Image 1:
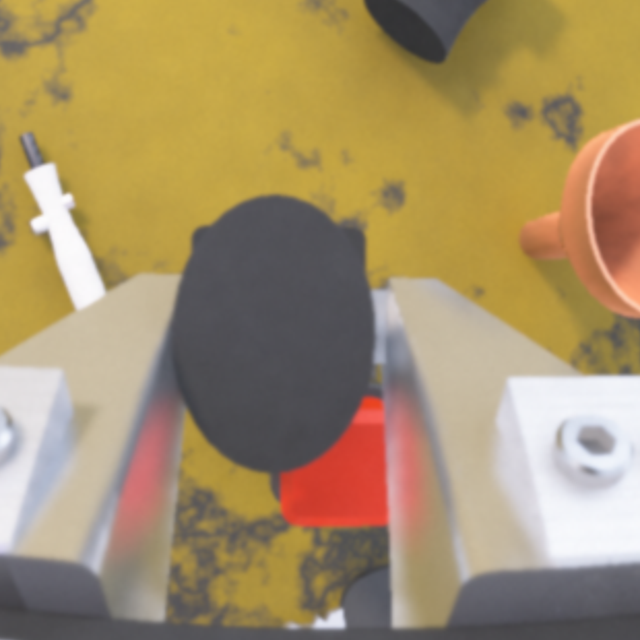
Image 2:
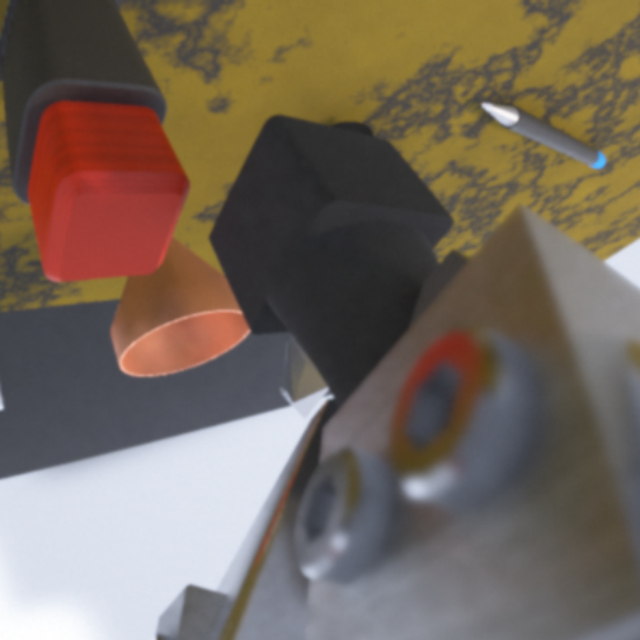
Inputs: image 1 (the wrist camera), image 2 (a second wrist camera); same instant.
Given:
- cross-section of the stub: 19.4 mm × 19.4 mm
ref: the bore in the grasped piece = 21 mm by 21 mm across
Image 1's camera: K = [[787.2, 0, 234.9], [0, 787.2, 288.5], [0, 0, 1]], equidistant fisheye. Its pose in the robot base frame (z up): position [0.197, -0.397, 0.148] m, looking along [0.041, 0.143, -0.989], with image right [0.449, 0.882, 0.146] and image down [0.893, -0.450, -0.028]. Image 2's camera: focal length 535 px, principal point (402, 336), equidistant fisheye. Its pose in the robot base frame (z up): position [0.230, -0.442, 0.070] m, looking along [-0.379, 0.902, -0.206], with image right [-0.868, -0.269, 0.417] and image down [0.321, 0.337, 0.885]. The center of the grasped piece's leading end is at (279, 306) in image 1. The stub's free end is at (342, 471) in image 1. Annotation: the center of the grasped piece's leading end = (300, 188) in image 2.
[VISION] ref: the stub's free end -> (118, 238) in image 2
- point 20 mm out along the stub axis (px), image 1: (351, 500)
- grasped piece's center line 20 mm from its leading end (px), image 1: (277, 315)
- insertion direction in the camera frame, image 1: [0.07, 0.03, 1.00]
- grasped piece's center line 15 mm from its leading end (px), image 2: (343, 257)
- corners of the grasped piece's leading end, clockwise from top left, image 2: (269, 110), (394, 141), (323, 246), (204, 242)
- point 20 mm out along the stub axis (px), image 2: (164, 354)
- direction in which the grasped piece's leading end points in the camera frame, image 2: [-0.50, -0.78, 0.38]
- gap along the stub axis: 0.9 mm
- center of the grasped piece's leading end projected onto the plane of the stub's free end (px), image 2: (297, 185)
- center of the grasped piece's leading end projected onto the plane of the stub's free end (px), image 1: (279, 306)
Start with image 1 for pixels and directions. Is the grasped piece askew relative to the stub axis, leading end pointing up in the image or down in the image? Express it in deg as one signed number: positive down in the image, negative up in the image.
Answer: -4
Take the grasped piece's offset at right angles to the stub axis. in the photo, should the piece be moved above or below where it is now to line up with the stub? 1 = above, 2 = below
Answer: 2
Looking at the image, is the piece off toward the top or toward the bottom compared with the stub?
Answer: It's off toward the top of the image.
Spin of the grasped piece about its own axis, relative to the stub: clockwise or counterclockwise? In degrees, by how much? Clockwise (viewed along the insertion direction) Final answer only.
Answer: clockwise, 1°
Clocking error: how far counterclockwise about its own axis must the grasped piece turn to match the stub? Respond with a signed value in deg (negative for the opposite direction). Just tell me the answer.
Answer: 1
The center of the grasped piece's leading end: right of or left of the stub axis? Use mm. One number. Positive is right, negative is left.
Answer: -10.1
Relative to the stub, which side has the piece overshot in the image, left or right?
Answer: Left
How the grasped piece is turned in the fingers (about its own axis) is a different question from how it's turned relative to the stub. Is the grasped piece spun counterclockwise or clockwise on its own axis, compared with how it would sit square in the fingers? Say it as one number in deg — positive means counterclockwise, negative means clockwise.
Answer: 0
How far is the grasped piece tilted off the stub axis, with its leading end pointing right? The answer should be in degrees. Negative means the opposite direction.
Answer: 0
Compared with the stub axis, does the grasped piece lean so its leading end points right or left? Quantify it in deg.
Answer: 0°
